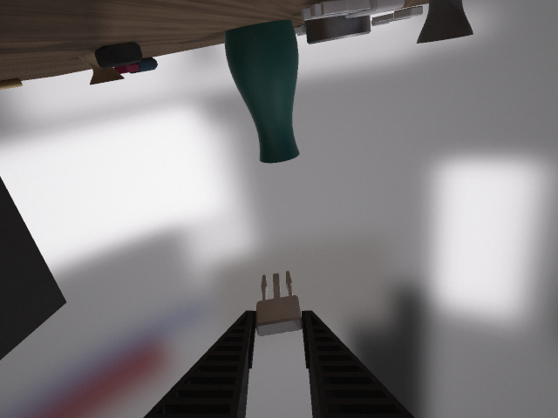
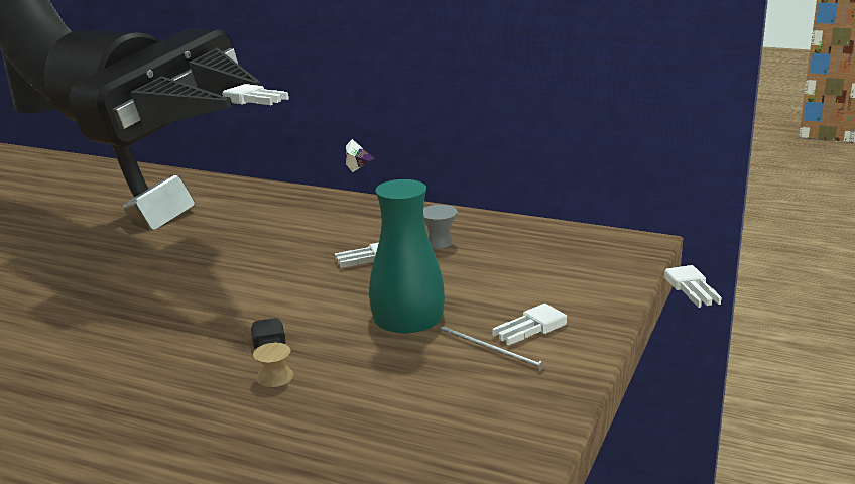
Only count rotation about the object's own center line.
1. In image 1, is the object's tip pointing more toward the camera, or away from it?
Away
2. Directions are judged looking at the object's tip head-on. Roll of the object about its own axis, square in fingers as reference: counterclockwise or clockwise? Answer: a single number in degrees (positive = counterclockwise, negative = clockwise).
-10
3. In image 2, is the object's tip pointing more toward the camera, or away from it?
Toward
